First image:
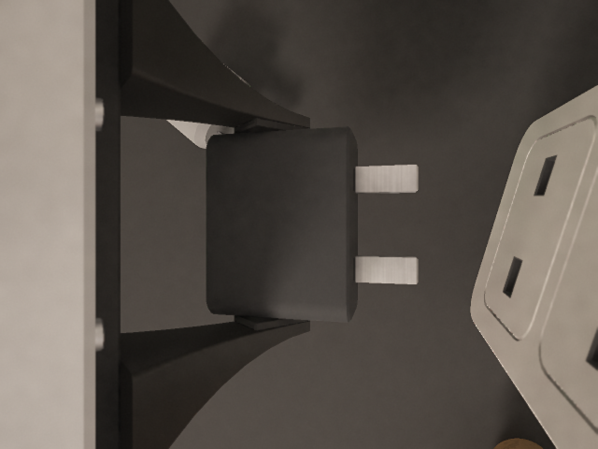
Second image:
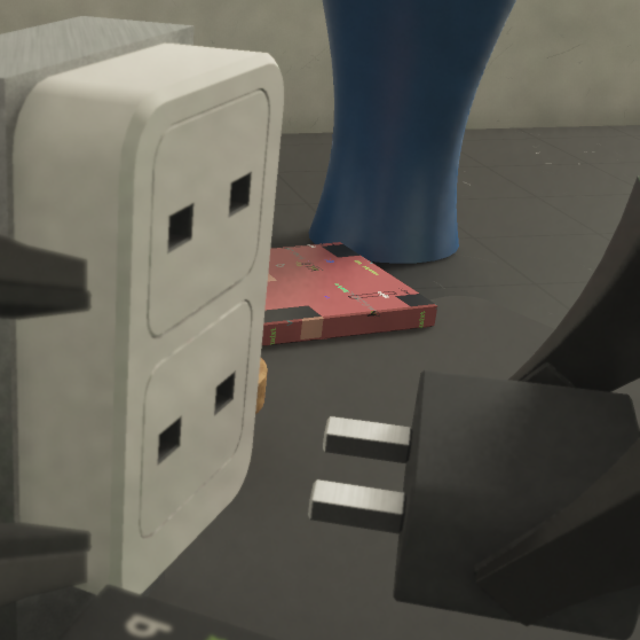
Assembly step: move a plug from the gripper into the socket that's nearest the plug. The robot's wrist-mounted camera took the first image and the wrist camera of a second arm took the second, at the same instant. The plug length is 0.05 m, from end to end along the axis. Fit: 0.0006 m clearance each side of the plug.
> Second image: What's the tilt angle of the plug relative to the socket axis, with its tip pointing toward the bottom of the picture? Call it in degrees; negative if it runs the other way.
8

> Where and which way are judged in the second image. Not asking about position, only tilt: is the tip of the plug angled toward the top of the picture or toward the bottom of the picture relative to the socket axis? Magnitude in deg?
down, 8°

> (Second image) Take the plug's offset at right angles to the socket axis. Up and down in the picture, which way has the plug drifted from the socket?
Down

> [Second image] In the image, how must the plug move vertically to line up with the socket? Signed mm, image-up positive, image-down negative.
+2.6 mm

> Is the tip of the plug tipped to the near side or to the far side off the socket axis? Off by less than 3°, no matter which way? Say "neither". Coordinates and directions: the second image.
near side

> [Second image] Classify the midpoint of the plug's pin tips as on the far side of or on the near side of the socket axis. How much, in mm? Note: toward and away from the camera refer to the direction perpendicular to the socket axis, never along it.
far side, 7.9 mm

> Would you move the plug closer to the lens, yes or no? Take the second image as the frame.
Yes

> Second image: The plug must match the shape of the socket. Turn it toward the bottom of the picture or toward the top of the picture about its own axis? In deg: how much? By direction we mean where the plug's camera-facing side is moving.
up, 3°
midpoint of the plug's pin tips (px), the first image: [417, 224]
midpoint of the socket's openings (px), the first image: [528, 227]
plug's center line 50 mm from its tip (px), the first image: [226, 224]
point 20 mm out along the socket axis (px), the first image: [432, 203]
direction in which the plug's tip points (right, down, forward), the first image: [0.97, 0.00, -0.24]
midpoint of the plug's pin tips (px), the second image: [318, 465]
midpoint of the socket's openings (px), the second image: [198, 415]
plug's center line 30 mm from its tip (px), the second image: [497, 491]
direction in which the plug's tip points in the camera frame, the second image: [-0.95, -0.14, 0.28]
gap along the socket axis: 21.2 mm
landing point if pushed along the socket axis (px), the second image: [209, 434]
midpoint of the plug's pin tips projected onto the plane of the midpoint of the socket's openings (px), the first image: [511, 248]

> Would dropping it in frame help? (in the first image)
No

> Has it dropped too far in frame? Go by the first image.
Yes
